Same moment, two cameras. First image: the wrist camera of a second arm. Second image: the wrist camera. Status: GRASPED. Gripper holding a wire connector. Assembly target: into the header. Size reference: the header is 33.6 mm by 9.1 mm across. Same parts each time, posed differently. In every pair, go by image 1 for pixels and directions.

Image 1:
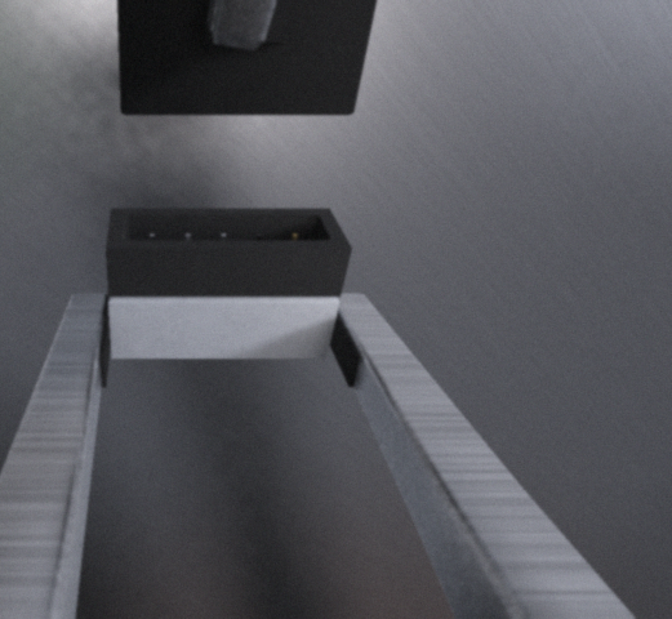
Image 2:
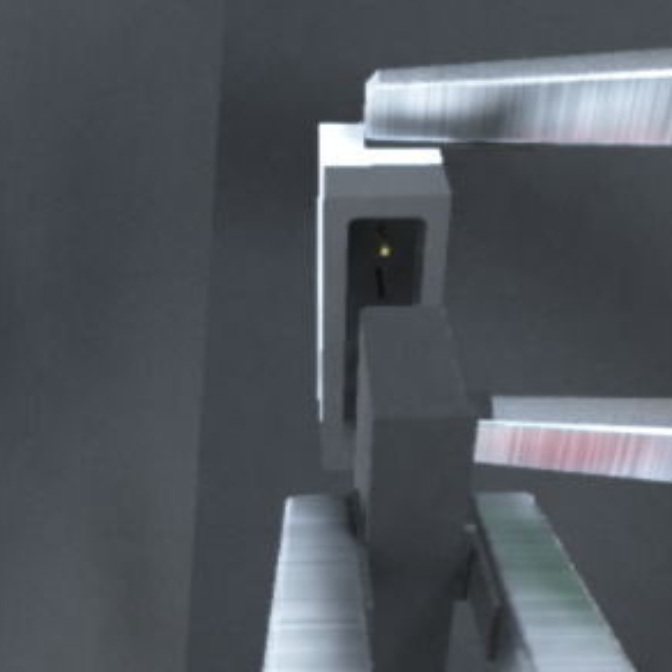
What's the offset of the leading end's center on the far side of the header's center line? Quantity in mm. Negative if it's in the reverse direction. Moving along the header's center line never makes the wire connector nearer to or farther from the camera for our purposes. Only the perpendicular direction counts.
0.0
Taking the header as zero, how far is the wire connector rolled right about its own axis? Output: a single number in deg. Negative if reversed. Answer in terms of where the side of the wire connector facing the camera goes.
0
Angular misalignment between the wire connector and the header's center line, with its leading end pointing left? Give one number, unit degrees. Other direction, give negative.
0

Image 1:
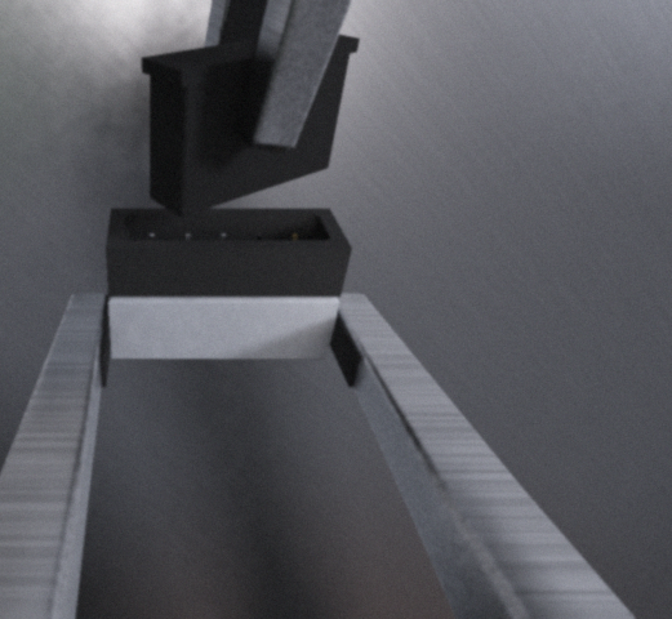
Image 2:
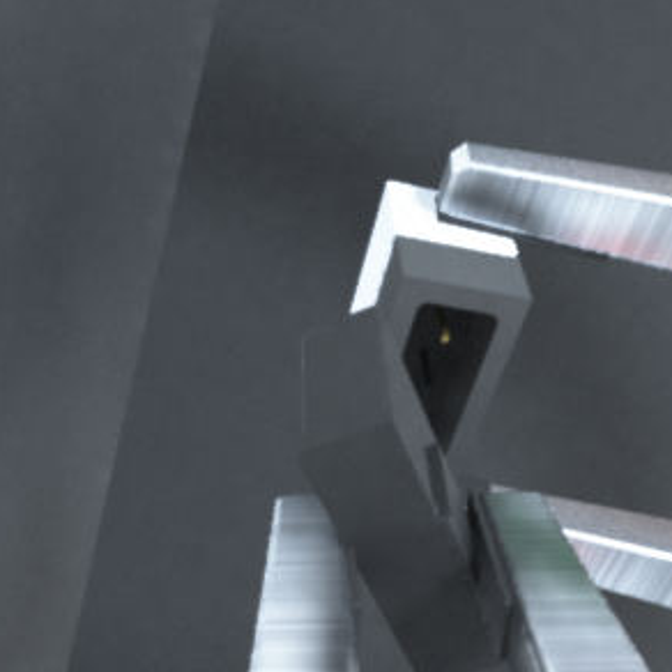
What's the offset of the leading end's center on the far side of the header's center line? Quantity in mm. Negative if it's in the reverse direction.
4.5
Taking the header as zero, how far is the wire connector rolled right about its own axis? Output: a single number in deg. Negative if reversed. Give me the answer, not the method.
35
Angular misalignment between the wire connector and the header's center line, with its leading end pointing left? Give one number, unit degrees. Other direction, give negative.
0

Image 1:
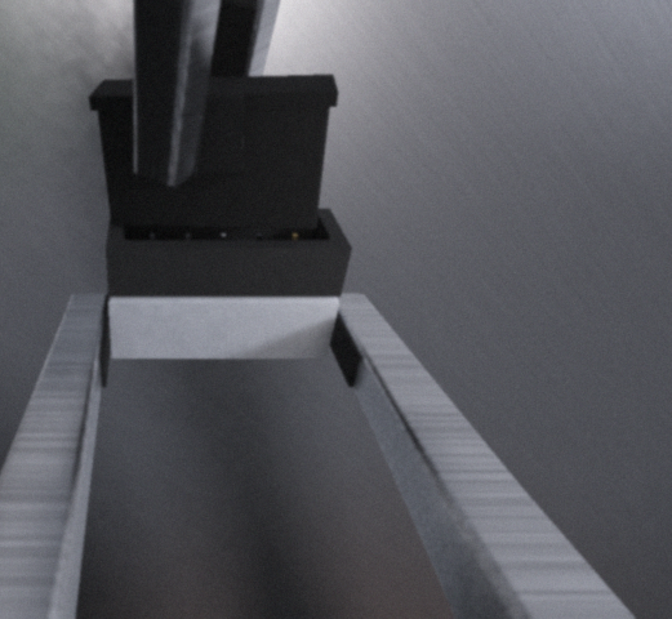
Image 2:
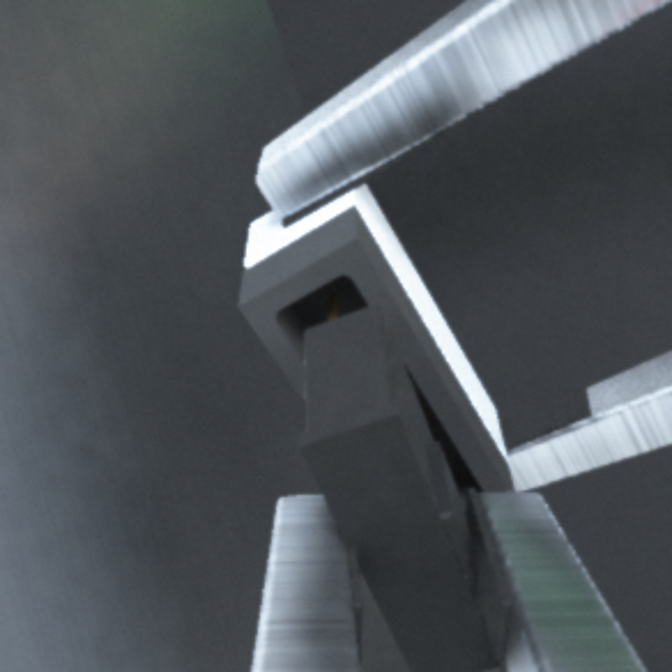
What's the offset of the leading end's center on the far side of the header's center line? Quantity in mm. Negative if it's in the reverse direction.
0.5
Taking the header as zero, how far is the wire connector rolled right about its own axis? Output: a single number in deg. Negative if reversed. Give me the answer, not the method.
-10
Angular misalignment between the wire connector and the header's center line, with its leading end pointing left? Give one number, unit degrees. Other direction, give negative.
-4

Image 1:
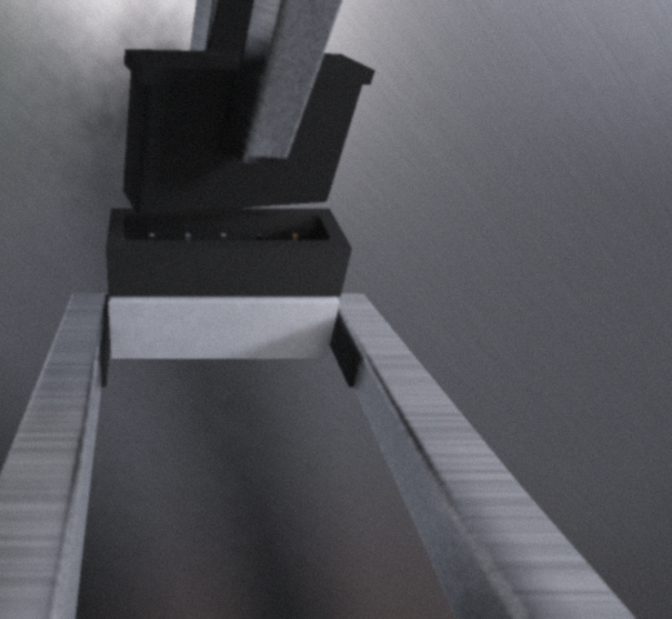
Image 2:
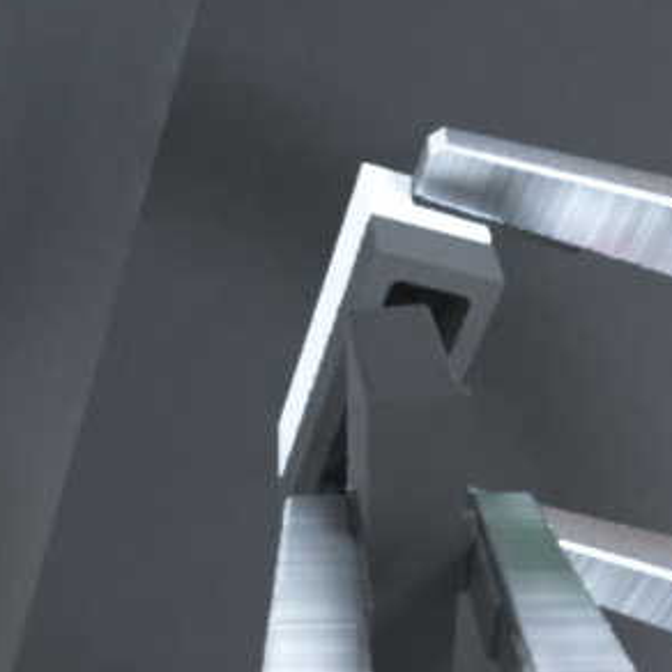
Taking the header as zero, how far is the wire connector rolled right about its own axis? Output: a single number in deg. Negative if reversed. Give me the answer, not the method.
18
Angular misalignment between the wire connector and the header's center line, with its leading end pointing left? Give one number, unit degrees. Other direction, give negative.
5

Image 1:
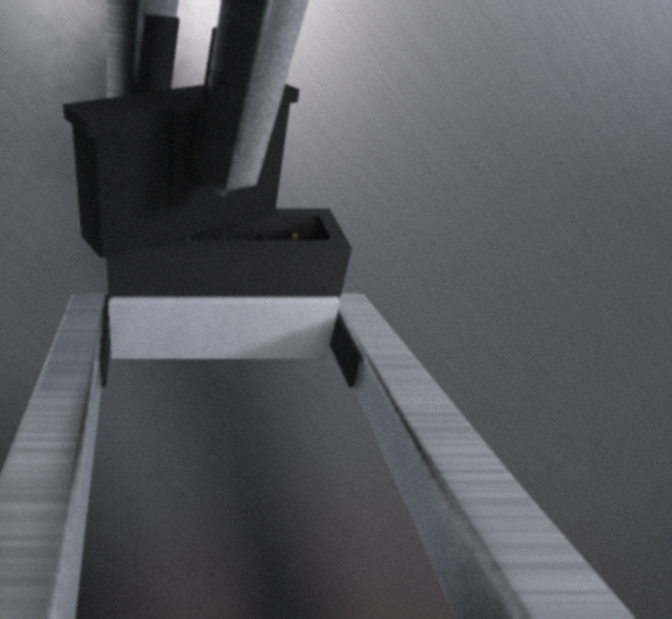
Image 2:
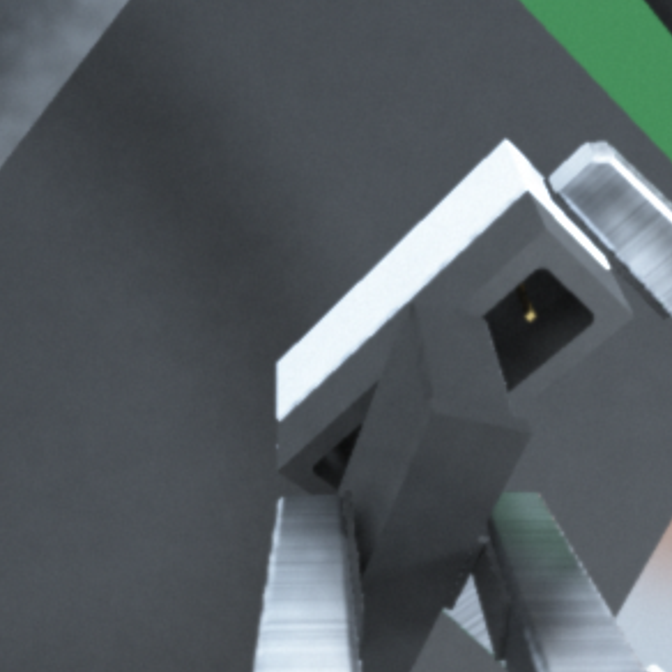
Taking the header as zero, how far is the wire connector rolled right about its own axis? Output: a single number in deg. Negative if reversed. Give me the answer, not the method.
27
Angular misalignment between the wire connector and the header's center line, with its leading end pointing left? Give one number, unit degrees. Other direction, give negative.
0
